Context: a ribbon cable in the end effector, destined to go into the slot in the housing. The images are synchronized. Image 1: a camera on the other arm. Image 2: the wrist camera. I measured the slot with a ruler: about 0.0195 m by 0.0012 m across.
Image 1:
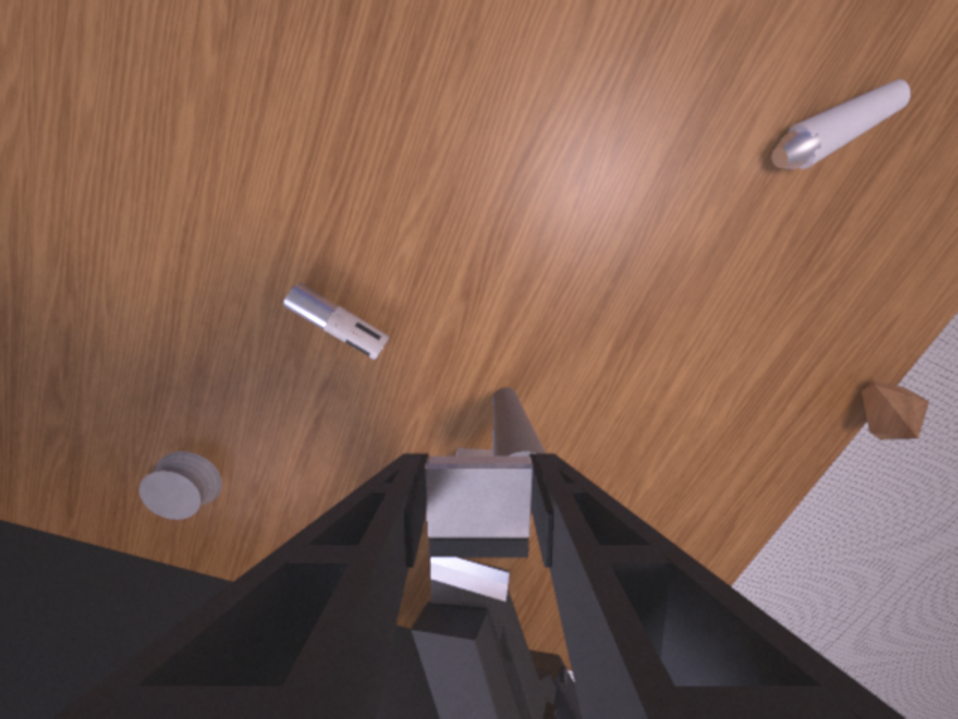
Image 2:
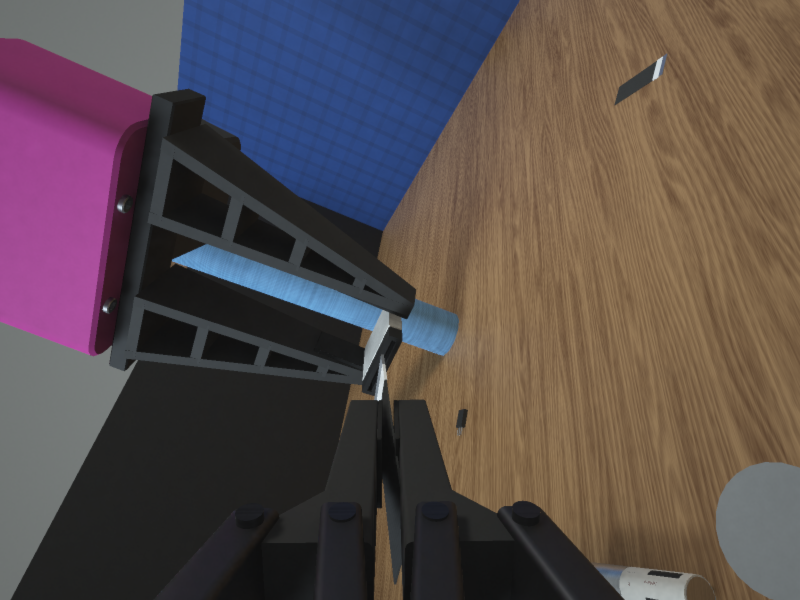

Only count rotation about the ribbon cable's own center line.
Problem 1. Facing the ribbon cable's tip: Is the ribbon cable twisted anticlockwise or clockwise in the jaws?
anticlockwise
